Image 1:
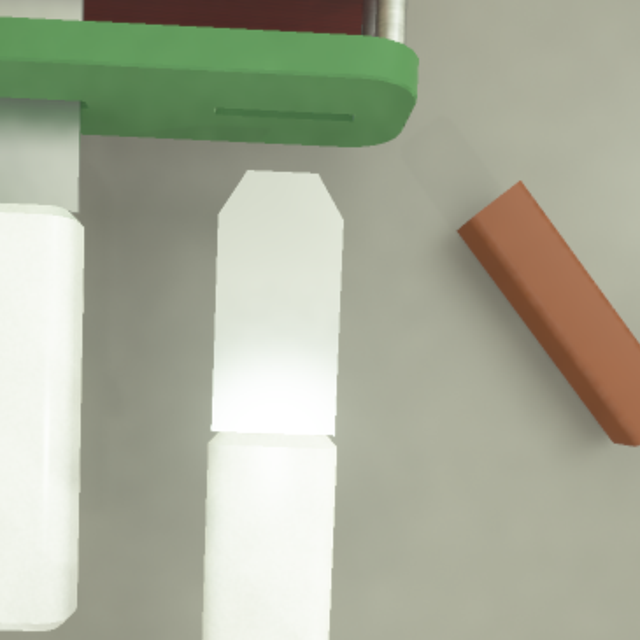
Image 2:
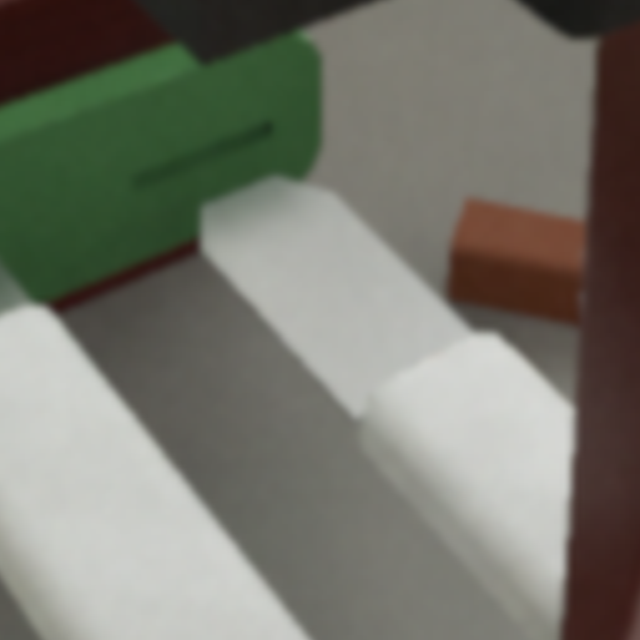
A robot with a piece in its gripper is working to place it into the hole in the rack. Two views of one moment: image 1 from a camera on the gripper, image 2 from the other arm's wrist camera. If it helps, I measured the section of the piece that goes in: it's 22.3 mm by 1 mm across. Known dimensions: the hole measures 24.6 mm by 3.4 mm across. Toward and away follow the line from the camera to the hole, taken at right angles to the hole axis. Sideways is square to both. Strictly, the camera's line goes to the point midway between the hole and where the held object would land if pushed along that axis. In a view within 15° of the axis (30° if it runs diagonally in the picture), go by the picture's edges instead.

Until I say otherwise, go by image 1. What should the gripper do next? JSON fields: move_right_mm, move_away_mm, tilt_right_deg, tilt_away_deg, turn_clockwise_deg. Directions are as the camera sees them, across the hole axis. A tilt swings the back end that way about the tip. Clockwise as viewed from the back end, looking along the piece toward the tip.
{"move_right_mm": 0.0, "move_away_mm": 0.0, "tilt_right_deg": 0, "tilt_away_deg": 0, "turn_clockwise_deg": 0}
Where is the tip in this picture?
[282, 172]
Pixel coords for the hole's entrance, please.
[284, 114]
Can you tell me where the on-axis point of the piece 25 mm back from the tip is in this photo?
[277, 314]
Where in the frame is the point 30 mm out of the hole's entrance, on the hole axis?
[278, 286]
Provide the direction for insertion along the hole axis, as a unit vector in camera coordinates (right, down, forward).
[0.04, -1.00, -0.07]
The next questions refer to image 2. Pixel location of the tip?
[239, 191]
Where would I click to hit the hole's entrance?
[204, 155]
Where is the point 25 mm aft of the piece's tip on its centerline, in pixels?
[333, 290]
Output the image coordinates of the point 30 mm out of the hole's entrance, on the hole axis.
[314, 270]
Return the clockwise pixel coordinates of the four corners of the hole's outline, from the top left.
[131, 176], [272, 119], [273, 136], [133, 193]
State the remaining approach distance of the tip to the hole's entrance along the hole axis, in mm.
9.9 mm
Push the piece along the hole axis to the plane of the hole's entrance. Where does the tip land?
[204, 155]
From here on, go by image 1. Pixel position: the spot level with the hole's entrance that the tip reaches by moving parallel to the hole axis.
[284, 114]
